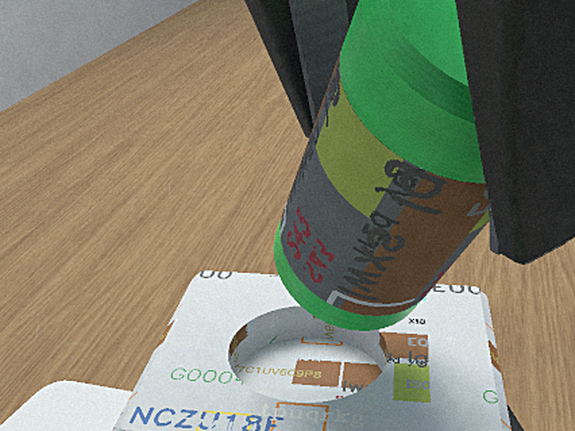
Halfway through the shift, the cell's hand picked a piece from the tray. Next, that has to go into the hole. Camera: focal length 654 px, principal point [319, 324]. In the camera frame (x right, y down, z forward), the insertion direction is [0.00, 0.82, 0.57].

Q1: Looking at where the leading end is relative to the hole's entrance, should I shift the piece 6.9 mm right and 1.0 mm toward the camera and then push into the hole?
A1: Not yet. That move goes the wrong way. Tilt the piece's tail end 15° left and 29° away from the camera, pivoting on its leading end. Move the piece 6.9 mm left and 1.0 mm toward the camera. Then guide it straight in.
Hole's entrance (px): [308, 349]
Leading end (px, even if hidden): [348, 264]
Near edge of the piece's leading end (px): [339, 322]
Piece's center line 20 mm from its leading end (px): [390, 191]
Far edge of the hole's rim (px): [310, 305]
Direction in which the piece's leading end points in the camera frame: [-0.26, 0.43, 0.87]

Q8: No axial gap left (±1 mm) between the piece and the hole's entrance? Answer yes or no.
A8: No
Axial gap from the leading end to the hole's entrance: 17.0 mm
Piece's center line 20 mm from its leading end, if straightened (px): [351, 147]
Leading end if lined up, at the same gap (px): [307, 267]
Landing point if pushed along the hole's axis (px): [346, 346]
